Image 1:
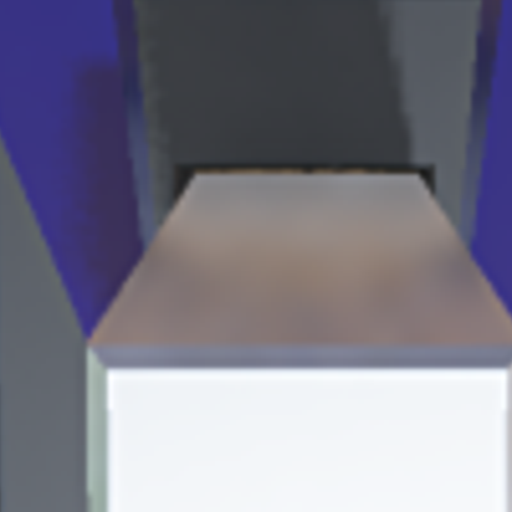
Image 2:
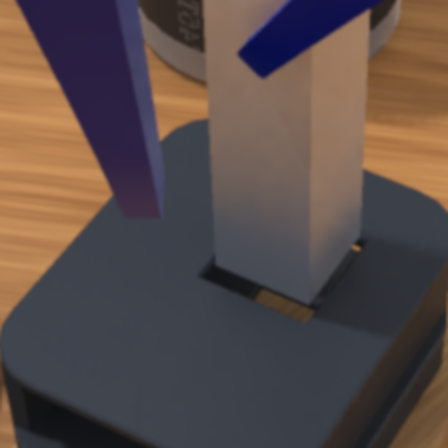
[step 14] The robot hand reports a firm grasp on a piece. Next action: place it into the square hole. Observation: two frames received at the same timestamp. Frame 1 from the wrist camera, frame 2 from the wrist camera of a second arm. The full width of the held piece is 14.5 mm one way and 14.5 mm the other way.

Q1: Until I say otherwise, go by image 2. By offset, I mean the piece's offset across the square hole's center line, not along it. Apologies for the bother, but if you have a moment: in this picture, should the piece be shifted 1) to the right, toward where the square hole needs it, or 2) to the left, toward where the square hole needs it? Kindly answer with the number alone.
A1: 2
